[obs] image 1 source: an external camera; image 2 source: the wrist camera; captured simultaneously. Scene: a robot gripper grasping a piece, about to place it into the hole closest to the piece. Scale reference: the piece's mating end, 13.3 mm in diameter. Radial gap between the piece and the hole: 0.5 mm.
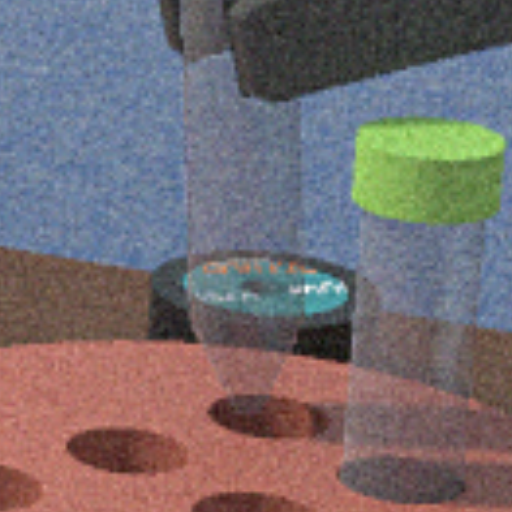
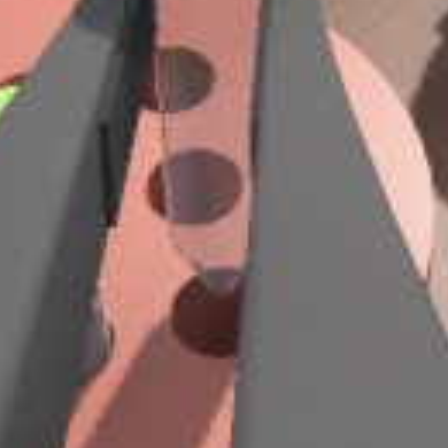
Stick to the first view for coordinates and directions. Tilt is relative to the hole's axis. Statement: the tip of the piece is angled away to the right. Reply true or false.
true

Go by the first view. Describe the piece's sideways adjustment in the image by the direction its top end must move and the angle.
Right, 4°

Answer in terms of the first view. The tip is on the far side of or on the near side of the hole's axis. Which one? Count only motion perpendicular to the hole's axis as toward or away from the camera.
near side

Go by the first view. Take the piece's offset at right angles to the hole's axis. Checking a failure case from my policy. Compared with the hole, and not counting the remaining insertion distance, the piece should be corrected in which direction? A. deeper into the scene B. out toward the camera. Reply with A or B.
A
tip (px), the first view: (247, 408)
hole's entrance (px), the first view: (268, 416)
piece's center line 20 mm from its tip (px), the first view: (245, 256)
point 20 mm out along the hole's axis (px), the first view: (280, 262)
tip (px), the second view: (222, 286)
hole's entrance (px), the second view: (222, 311)
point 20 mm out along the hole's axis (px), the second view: (215, 220)
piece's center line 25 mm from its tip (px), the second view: (215, 156)
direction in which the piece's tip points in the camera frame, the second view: [-0.01, 0.81, 0.59]
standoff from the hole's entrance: 1 mm
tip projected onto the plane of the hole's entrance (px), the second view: (222, 292)
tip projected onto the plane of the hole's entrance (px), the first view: (247, 419)
